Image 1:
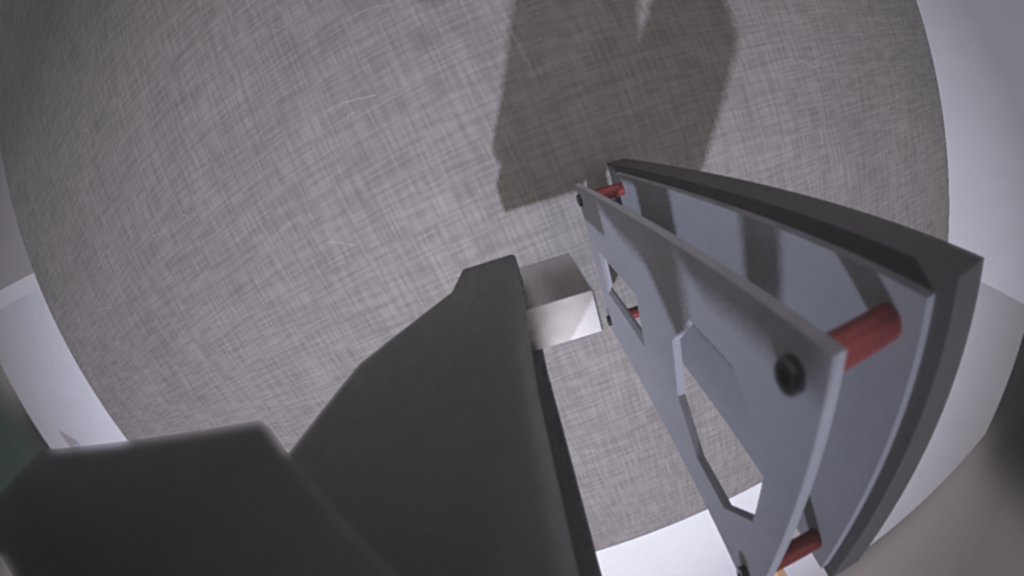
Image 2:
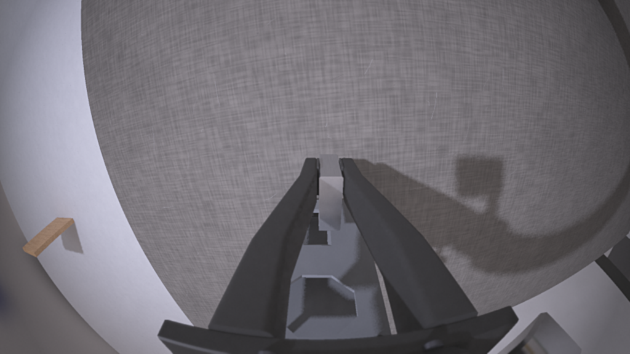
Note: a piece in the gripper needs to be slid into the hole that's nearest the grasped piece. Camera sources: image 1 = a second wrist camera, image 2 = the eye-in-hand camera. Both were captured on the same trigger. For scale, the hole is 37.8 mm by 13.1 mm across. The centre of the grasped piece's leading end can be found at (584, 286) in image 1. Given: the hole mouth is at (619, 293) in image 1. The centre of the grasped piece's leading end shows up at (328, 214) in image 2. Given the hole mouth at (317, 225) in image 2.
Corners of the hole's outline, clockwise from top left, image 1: (601, 258), (634, 298), (641, 338), (608, 290)
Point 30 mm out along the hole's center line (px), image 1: (530, 320)
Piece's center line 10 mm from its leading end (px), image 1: (554, 295)
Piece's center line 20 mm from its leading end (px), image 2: (329, 186)
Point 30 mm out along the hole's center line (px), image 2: (317, 185)
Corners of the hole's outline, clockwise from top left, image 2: (309, 210), (326, 210), (327, 243), (306, 243)
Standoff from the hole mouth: 11 mm
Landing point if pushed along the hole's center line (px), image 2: (328, 227)
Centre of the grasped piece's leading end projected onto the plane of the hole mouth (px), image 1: (617, 276)
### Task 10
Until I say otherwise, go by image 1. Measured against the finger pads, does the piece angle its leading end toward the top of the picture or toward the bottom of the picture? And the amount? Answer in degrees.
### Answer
0.0°
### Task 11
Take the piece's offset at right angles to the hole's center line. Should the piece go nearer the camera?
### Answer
No
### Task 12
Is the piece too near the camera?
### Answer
Yes
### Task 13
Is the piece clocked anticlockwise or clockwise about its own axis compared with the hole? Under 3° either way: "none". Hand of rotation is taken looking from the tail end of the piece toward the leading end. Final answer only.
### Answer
none
